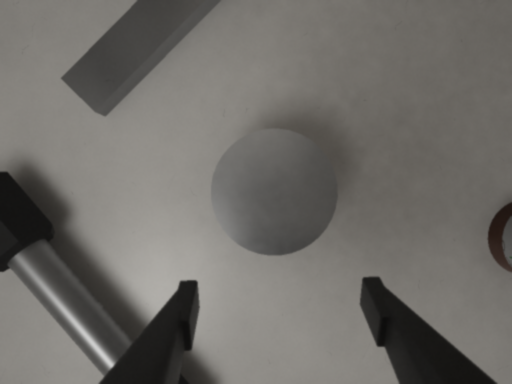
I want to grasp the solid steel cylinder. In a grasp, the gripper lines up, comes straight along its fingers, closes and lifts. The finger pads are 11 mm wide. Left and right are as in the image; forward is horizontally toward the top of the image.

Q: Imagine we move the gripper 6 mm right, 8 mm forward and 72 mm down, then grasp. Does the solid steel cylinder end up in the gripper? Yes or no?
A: No

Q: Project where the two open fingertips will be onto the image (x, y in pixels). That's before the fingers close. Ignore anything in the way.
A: (225, 244) and (335, 242)

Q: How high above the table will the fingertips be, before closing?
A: 28 mm

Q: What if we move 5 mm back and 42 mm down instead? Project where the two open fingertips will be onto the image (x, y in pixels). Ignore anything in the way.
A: (210, 279) and (337, 276)

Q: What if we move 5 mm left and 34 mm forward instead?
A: (186, 207) and (348, 204)

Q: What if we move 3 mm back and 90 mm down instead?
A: (219, 256) and (320, 254)

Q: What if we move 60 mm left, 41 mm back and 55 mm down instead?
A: (101, 340) and (220, 338)

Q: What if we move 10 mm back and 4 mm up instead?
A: (197, 322) and (363, 319)

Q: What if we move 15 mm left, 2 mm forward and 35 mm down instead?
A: (178, 269) and (309, 267)

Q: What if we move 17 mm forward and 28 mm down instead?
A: (207, 240) and (344, 237)

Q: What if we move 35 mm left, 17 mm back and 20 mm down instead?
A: (126, 318) and (270, 315)
